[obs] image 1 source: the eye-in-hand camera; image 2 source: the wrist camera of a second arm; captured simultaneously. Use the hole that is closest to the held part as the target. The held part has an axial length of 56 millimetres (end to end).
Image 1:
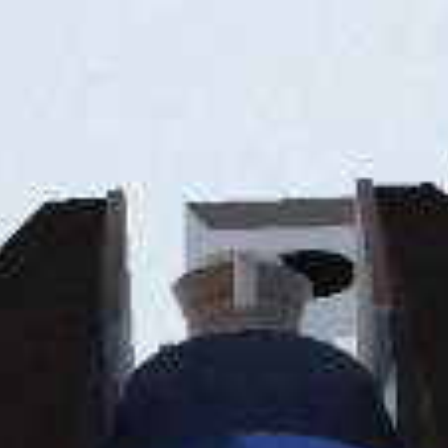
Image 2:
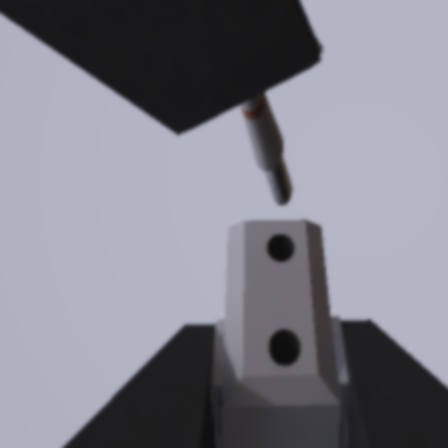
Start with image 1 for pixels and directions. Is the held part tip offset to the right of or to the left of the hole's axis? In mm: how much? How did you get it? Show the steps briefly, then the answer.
Tip at [239, 267], hole at [308, 274]
Gap along the axis ≈ 5.7 mm
Pushed straight in, it lands at [253, 270]
Its miss has a component of 55.5 px left
Scale that way ≈ 13.88 px/mm
Offset = 55.5 / 13.88 = 4.0 mm
=> Left, 4.0 mm
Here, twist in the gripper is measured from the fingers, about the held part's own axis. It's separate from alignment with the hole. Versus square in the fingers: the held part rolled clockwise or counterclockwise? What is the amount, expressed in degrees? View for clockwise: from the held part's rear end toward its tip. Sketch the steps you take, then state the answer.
Across its tip, its midline runs from [196, 268] to [283, 267]
Square in the fingers, that would run from [196, 269] to [283, 265]
So it's rolled about 2° clockwise
=> Clockwise, 2°
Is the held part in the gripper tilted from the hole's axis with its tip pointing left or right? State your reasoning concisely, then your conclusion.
Tip at [239, 267]
30 mm back along its center line: [248, 381]
If it were straight, that would be at [151, 252]
The difference has a component of 94.3 px right
At about 17.44 px/mm, that's 94.3 / 17.44 = 5.4 mm
Its rear end leans asin(5.4 / 30) = 10° that way, so its tip points left
=> Left
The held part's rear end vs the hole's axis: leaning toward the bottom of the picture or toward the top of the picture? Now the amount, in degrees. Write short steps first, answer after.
Tip at [239, 267]
30 mm back along its center line: [248, 381]
If it were straight, that would be at [151, 252]
The difference has a component of 128.7 px toward the bottom of the picture
At about 17.93 px/mm, that's 128.7 / 17.93 = 7.2 mm
Its rear end leans asin(7.2 / 30) = 14° that way, so its tip points toward the top of the picture
=> Down, 14°
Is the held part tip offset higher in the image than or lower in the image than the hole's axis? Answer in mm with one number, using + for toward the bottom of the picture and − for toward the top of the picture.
-0.3
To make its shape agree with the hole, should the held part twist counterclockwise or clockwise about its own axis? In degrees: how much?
Counterclockwise, 2°
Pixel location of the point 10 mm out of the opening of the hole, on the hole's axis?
[288, 270]
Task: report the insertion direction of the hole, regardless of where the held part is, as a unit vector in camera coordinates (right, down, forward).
[0.11, 0.17, 0.98]
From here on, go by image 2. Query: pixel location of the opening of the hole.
[280, 247]
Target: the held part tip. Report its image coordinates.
[282, 191]
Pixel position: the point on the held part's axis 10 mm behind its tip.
[261, 126]
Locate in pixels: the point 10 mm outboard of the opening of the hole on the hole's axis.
[279, 174]
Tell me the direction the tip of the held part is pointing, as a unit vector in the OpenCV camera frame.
[0.21, 0.77, 0.60]
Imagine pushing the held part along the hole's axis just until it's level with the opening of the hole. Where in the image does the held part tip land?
[283, 231]
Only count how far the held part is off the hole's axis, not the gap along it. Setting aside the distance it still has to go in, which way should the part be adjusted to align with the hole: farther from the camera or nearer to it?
Nearer
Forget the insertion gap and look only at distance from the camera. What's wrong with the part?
Too far from the camera.
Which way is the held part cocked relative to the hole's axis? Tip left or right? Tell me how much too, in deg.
Right, 14°
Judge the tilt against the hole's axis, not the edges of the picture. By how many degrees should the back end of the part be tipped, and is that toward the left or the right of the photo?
14°, toward the right.
